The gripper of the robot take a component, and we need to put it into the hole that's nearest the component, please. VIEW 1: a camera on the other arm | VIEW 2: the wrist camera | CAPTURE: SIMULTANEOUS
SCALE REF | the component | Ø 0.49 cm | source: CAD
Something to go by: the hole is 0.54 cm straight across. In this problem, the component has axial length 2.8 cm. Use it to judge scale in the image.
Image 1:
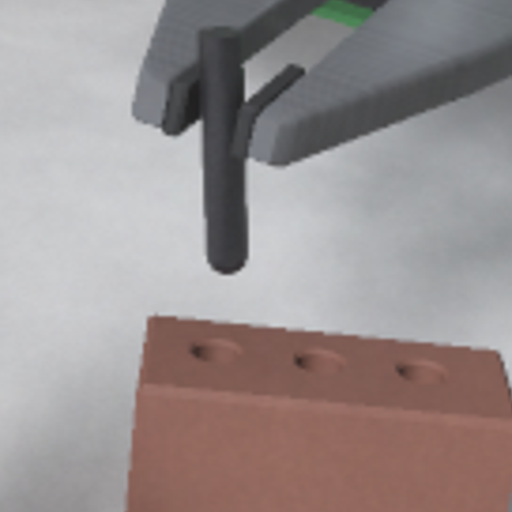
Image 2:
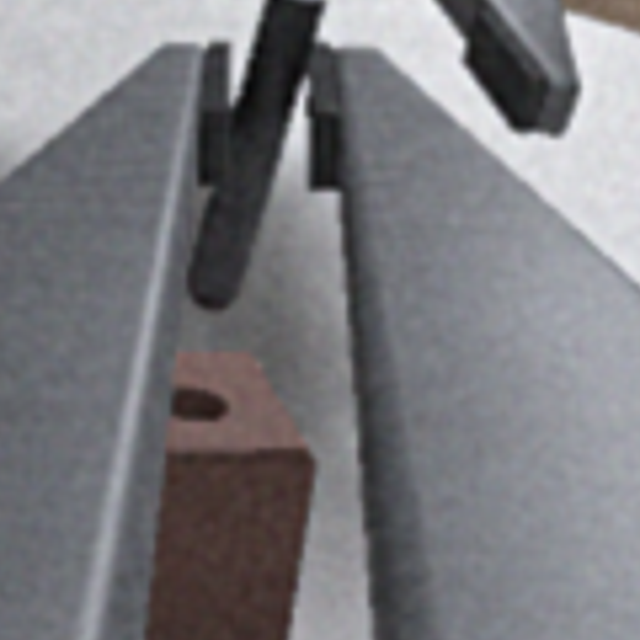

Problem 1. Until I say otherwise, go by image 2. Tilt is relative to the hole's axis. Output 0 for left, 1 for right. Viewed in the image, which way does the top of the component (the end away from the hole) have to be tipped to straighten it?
0

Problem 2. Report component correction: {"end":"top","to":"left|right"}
{"end":"top","to":"left"}
